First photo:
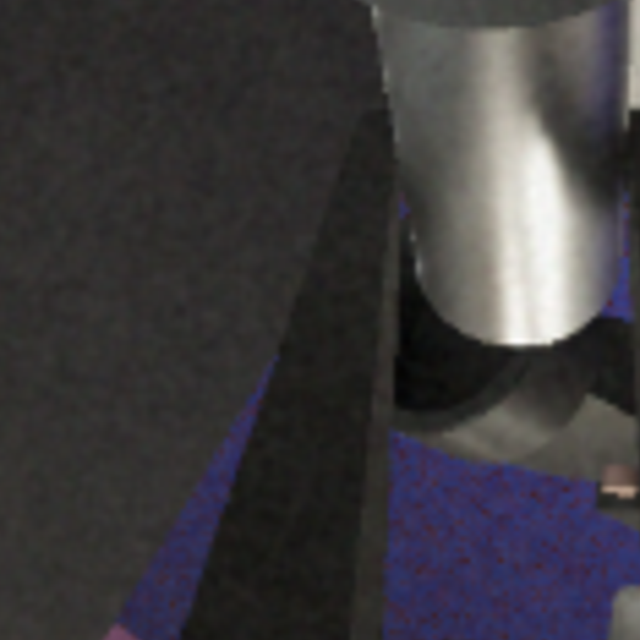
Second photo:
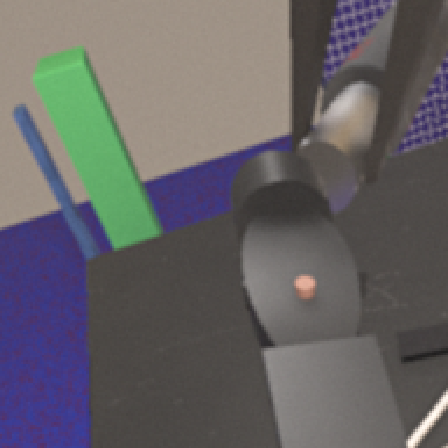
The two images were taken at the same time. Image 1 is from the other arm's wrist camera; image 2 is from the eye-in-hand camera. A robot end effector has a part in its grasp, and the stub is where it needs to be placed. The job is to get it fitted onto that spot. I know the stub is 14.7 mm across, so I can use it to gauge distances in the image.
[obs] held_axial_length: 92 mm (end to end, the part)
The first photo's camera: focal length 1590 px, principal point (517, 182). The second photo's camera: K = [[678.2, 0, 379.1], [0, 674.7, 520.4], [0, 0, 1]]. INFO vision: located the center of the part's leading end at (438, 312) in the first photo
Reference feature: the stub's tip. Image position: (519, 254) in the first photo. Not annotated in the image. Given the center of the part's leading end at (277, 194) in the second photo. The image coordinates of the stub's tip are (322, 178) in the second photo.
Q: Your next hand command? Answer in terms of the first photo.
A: Swing the part's rear end 28 degrees to the left and 5 degrees nearer to the camera, pivoting on its leading end. Shift the part 6 mm to the right and 2 mm nearer to the camera. Then push it straight on.
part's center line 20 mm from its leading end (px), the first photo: (559, 382)
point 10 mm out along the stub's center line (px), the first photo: (523, 321)
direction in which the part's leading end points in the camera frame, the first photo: [-0.48, -0.37, -0.79]
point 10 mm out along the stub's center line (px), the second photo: (309, 197)
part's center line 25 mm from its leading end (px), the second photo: (298, 279)
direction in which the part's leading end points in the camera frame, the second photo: [-0.23, -0.86, 0.46]
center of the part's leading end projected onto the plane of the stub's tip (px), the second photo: (292, 174)
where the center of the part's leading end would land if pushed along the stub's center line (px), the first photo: (428, 241)

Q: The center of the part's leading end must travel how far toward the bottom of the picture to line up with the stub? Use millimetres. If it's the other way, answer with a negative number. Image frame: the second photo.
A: 0
